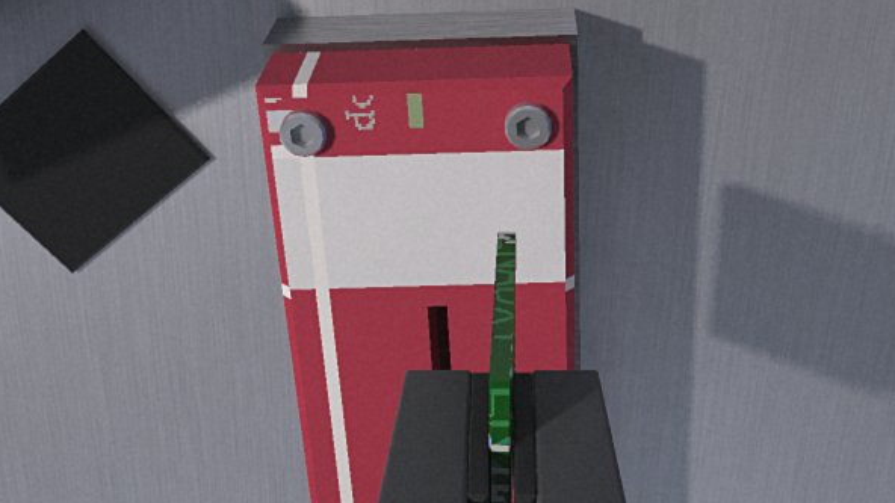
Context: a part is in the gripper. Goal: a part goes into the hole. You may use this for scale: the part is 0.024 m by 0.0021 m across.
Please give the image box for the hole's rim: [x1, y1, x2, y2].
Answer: [427, 305, 457, 460]
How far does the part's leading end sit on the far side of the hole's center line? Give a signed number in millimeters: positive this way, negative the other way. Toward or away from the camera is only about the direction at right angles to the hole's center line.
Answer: -18.3
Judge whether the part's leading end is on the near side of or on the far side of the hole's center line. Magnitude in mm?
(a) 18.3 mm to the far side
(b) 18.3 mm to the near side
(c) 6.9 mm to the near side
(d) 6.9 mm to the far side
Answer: b
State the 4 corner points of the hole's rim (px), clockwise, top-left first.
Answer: (427, 306), (447, 305), (457, 459), (438, 460)
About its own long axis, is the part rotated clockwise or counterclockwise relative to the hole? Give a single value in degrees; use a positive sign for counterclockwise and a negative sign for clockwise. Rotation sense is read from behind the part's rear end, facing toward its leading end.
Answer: -2.1
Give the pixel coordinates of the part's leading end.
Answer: (506, 322)
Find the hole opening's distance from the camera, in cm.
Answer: 17.5 cm
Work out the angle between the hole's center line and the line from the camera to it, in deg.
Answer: 32.4°
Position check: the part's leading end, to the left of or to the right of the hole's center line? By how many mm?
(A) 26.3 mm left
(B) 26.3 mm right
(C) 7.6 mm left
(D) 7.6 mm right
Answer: D
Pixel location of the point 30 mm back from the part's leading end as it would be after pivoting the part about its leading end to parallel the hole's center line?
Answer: (505, 471)
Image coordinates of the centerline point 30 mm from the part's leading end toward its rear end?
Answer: (500, 472)
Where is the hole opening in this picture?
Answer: (442, 385)
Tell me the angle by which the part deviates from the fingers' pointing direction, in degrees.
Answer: 1.3°
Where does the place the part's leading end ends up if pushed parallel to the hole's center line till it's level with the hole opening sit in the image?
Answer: (507, 268)
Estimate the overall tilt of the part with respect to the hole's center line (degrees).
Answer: 0.8°
